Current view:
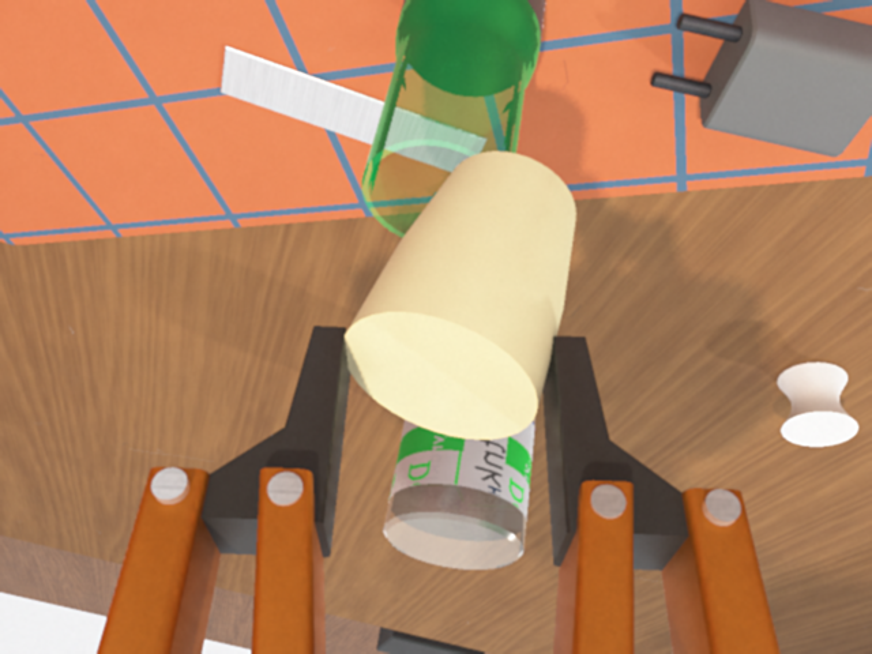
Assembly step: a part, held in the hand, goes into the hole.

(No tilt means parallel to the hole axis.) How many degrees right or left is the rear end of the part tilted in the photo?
11° left.
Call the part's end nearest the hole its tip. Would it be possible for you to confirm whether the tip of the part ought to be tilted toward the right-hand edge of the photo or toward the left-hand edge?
It ought to be tilted toward the left-hand edge.
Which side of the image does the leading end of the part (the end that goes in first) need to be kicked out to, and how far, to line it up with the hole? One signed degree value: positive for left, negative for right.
11°
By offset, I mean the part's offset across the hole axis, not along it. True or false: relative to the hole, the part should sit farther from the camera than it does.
True
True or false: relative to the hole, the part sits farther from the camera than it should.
False
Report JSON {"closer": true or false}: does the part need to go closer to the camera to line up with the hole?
{"closer": false}
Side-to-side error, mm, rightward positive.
15 mm
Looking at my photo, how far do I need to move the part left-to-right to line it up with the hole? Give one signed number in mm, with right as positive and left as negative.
-15 mm
